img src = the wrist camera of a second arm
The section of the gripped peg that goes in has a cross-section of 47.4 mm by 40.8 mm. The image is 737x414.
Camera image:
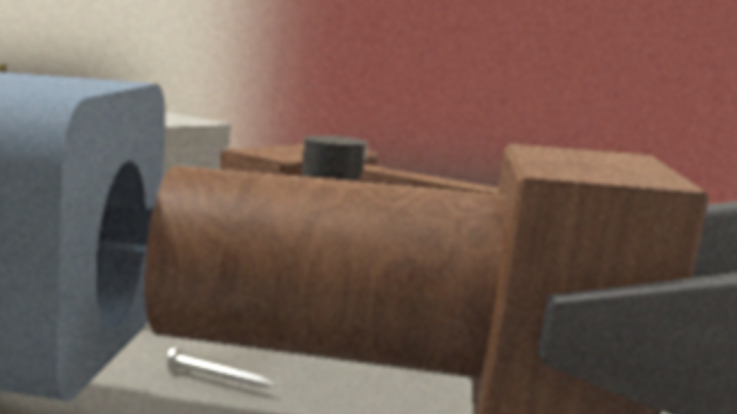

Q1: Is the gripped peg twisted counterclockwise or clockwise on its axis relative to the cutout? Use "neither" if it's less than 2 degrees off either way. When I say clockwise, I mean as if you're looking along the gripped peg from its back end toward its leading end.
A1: neither
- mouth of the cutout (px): [122, 246]
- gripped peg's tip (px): [168, 251]
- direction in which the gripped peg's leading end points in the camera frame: [-0.96, -0.13, 0.26]
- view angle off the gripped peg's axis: 76.5 degrees
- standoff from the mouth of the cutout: 11 mm
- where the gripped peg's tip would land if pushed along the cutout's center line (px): [122, 246]
